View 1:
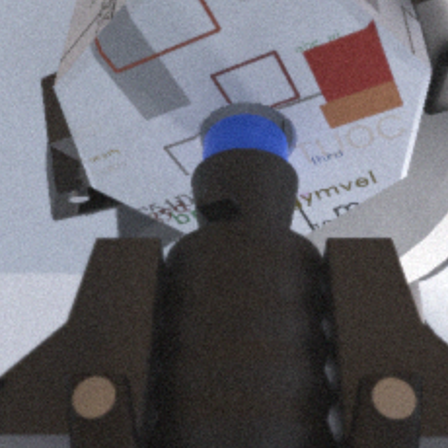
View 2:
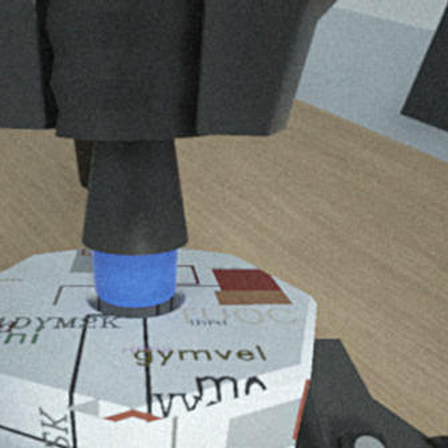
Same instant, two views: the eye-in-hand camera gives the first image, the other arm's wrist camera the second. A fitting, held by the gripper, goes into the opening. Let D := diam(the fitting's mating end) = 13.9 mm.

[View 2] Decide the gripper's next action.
It's lined up and straight, so guide it straight in.
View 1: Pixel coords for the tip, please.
(245, 143)
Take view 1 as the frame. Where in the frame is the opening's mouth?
(246, 140)
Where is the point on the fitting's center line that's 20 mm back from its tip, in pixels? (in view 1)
(244, 241)
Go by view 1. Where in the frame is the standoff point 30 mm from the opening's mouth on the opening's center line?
(246, 295)
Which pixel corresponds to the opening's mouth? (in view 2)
(135, 295)
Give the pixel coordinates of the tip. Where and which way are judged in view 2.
(135, 290)
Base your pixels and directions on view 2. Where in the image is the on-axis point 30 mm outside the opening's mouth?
(135, 99)
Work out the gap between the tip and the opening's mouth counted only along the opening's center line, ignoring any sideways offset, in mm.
0.9
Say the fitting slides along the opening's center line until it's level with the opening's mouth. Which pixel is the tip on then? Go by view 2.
(135, 295)
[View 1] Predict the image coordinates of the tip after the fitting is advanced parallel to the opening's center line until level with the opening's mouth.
(245, 139)
